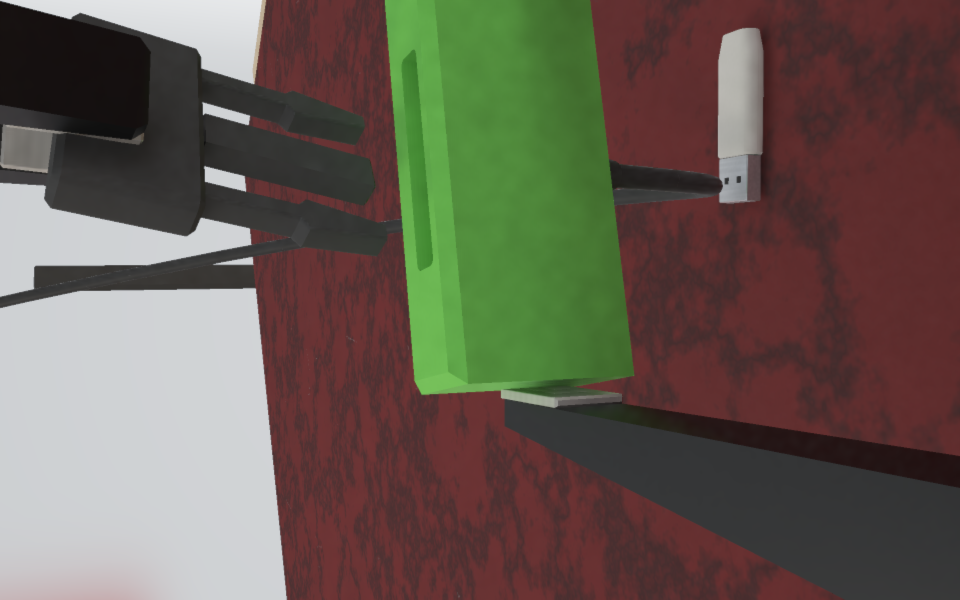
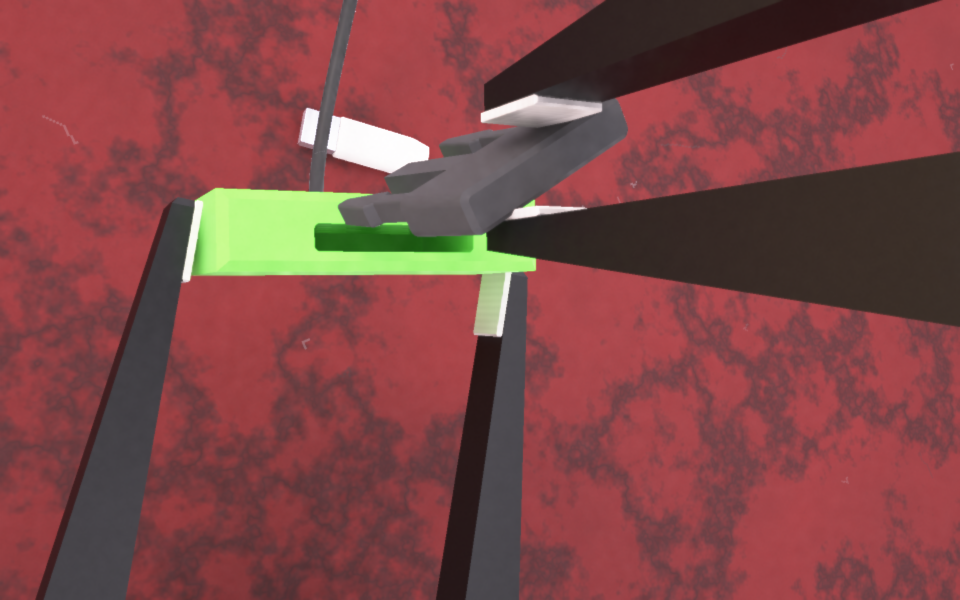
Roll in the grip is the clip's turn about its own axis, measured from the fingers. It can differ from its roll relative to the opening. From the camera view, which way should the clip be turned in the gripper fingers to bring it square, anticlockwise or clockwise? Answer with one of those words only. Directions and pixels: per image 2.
clockwise
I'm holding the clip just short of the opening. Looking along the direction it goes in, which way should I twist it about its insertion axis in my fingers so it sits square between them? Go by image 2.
Clockwise
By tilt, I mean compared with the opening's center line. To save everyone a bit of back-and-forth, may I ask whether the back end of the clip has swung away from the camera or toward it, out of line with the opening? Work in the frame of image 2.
Away
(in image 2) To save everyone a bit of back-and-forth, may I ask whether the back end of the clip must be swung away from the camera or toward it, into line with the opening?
Toward
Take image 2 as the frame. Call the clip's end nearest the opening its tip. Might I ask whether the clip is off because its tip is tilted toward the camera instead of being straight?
Yes
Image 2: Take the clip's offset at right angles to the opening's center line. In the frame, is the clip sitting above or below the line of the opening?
Above
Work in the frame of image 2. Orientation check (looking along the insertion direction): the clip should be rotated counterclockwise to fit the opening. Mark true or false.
False
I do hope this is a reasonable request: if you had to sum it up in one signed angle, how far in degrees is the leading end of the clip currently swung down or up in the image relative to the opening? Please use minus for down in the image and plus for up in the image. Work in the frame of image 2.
+5°
